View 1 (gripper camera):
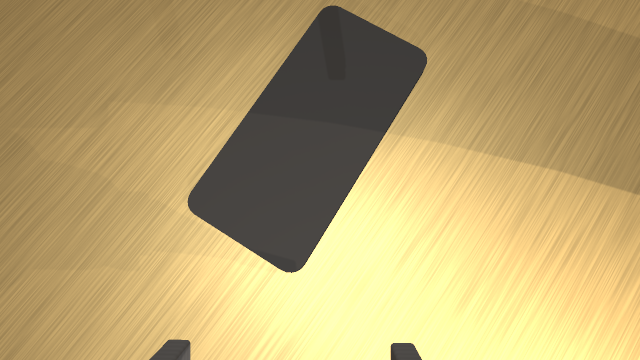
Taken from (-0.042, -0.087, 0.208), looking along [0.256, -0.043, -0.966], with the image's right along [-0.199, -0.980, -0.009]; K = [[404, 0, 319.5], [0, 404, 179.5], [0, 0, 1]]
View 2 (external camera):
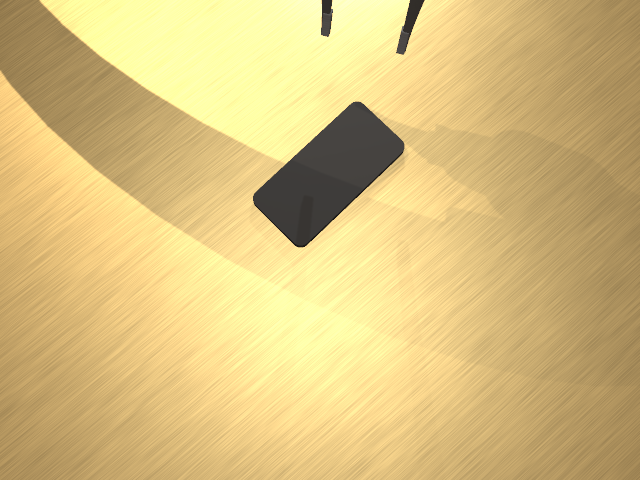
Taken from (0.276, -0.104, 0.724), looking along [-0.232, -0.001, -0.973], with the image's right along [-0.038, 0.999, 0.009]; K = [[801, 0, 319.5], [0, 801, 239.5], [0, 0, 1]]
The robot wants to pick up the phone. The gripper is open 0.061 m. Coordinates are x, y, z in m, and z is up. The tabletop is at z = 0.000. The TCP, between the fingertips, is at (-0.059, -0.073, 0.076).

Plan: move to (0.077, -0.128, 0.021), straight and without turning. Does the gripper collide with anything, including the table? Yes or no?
No

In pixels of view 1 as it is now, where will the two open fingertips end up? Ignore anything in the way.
(296, 43) and (412, 43)
